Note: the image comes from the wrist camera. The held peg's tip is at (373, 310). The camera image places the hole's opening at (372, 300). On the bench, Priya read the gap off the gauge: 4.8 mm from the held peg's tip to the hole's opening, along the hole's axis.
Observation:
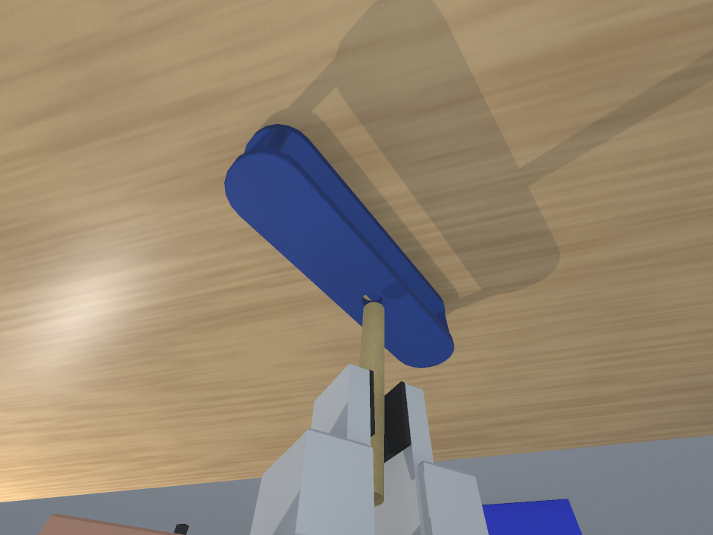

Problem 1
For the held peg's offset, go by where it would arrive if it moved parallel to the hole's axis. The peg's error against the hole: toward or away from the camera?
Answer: Away
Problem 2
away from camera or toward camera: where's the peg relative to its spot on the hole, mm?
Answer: away from camera, 1 mm
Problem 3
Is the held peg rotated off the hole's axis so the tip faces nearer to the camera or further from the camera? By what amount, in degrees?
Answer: 5.9° further
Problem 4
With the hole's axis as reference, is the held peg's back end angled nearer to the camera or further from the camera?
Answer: Nearer
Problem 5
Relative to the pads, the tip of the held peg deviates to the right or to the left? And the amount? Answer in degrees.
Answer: 5.4° right
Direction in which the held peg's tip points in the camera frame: [0.07, -0.55, 0.83]
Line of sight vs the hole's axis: 44.3°
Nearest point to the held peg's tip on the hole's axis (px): (372, 308)
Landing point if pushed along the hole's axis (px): (373, 302)
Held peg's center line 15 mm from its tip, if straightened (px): (374, 339)
